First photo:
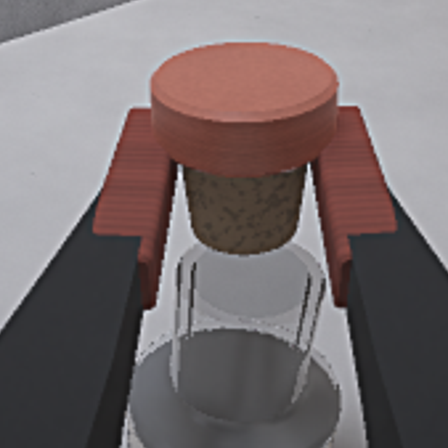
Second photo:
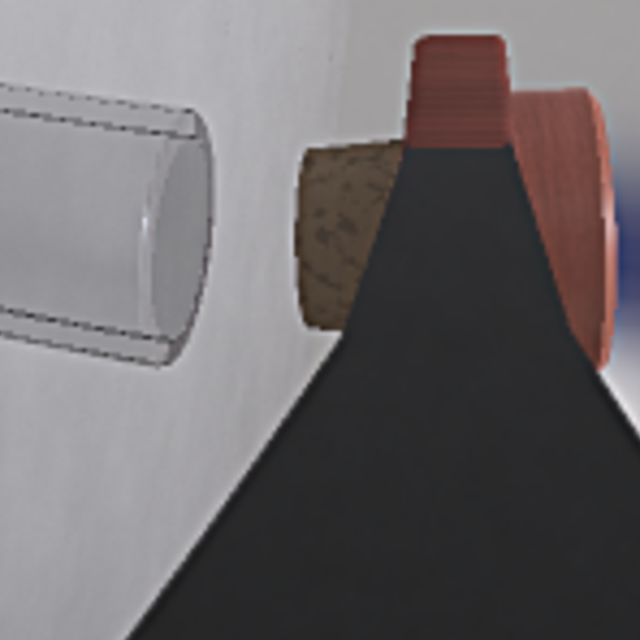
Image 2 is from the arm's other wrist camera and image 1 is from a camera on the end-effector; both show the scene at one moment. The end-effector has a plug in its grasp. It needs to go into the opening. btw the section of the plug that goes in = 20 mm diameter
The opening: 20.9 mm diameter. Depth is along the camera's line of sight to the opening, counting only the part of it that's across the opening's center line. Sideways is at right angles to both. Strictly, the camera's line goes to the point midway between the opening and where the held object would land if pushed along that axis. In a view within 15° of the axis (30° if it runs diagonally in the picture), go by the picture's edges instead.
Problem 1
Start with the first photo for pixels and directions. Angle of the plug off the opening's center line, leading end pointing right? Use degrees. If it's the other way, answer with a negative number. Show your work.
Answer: Leading end at [244, 223]
20 mm back along its center line: [244, 117]
If it were straight, that would be at [256, 120]
The difference has a component of 12.1 px left
At about 6.65 px/mm, that's 12.1 / 6.65 = 1.8 mm
Its back end leans asin(1.8 / 20) = 5° that way, so its leading end points right
Answer: 5

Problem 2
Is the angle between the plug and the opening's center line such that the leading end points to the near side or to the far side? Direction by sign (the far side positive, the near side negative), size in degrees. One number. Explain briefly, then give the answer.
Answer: If it were straight, the plug would be seen about 51° from end-on
It's seen about 54° from end-on
Its back end leans 54 - 51 = 3° to the far side, so its leading end points to the near side
Answer: -3

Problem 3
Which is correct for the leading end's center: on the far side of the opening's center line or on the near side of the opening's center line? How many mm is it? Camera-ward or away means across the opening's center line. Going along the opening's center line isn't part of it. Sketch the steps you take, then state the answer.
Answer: The first photo: leading end at [244, 223], opening at [251, 276]
The second photo: leading end at [308, 238], opening at [182, 239]
Let g be the gap along the axis, d the offset away from the first photo's camera, and s the offset to the right in the first photo
s ≈ -2.2 mm
In the first photo it looks 8.7 mm out along the axis: 0.73 g + 0.68 d + 0.01 s = 8.7
In the second photo it looks 11.9 mm out along the axis: 0.97 g + 0.22 d + 0.11 s = 11.9
Solving: g = 12.7 mm, d = -0.8 mm
Answer: 0.8 mm to the near side
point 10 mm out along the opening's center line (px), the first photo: [257, 233]
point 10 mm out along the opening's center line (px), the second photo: [281, 252]
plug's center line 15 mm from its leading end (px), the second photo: [466, 237]
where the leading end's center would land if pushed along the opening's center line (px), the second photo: [180, 222]
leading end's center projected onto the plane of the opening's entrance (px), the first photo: [238, 277]
